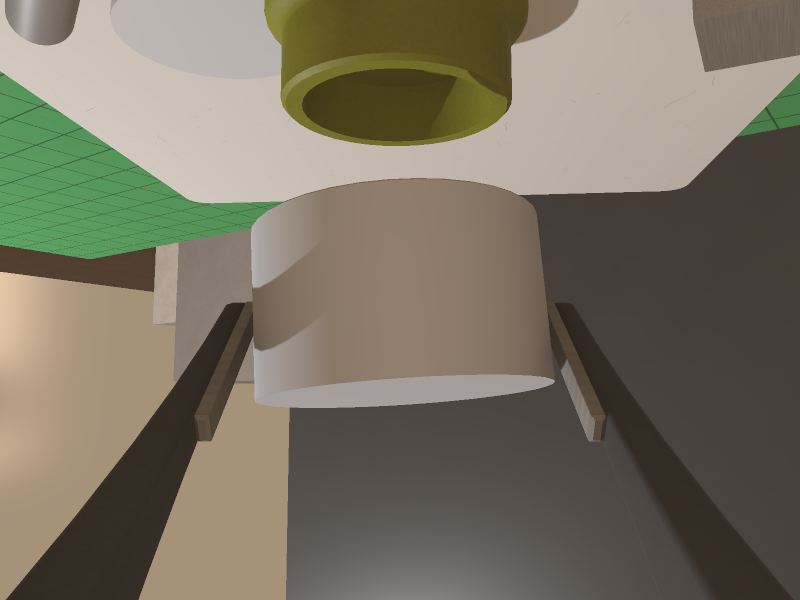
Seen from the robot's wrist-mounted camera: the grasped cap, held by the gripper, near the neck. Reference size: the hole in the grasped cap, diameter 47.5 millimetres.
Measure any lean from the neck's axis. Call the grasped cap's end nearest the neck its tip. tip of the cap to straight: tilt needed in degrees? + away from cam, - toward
-5°
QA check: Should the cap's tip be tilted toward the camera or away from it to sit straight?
The tip should be tilted 5° toward the camera.
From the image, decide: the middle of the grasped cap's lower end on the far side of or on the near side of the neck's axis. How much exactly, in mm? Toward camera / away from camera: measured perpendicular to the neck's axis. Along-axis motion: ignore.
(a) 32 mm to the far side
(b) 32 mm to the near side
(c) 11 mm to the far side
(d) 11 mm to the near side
d
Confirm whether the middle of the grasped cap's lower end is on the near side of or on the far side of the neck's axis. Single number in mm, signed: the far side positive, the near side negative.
-11
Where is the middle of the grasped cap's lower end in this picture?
(394, 230)
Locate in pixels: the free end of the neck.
(396, 109)
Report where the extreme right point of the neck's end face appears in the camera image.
(506, 109)
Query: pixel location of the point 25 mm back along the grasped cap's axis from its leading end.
(403, 367)
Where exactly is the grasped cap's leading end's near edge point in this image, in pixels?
(393, 178)
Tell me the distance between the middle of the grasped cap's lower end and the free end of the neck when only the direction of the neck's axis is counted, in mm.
27 mm
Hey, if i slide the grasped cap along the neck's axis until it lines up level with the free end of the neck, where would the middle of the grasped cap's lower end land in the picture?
(394, 86)
